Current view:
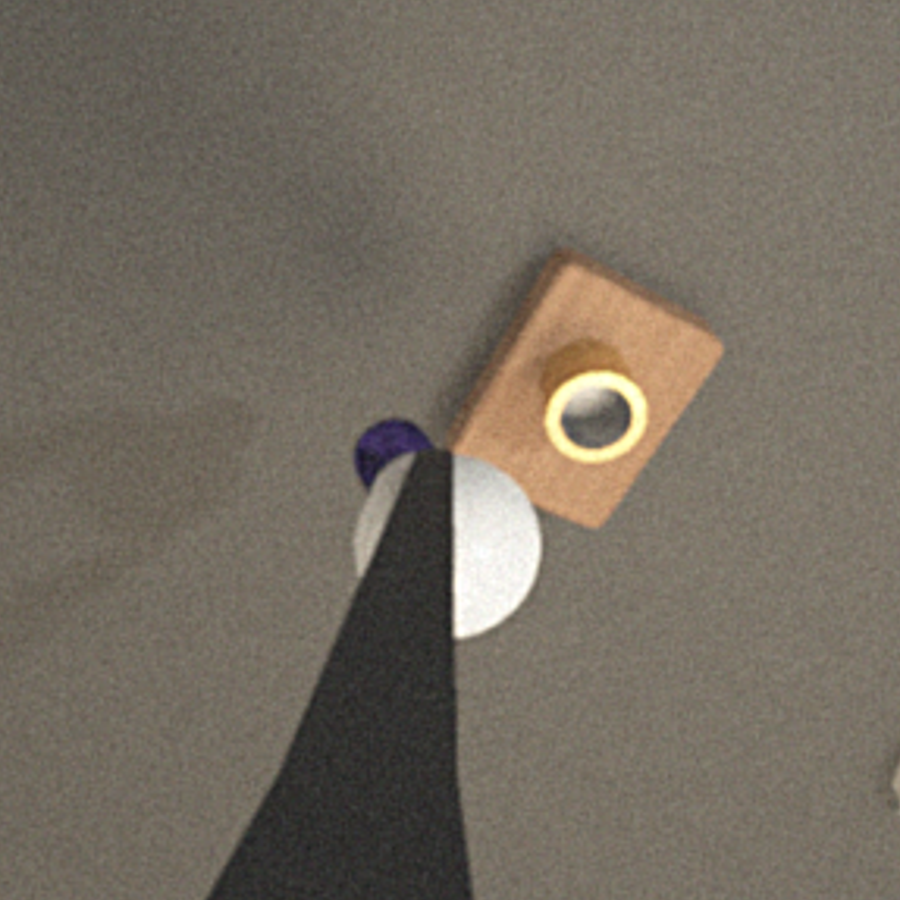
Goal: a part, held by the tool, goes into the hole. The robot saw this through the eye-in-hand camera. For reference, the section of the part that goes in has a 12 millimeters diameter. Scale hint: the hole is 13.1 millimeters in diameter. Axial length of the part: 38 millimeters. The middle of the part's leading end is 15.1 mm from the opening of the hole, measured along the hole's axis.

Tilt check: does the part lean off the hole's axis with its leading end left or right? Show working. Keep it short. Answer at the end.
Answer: Leading end at [390, 451]
30 mm back along its center line: [458, 561]
If it were straight, that would be at [380, 578]
The difference has a component of 78.9 px right
At about 8.22 px/mm, that's 78.9 / 8.22 = 9.6 mm
Its tail end leans asin(9.6 / 30) = 19° that way, so its leading end points left
Answer: left
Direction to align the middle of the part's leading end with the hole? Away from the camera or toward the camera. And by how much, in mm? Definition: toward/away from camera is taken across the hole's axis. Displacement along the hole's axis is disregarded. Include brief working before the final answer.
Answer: Leading end at [390, 451], hole at [596, 418]
Gap along the axis ≈ 15.1 mm
Pushed straight in, it lands at [394, 404]
Its miss has a component of 37.0 px toward the camera
Scale that way ≈ 5.29 px/mm
Offset = 37.0 / 5.29 = 7.0 mm
Answer: away, 7.0 mm
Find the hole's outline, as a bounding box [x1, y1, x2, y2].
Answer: [558, 384, 634, 451]
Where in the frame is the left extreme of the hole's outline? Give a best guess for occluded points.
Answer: [558, 422]
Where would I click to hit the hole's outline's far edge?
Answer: [598, 451]
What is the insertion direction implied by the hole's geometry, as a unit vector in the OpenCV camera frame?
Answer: [-0.13, -0.50, 0.86]
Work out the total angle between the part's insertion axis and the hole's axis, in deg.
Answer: 19°
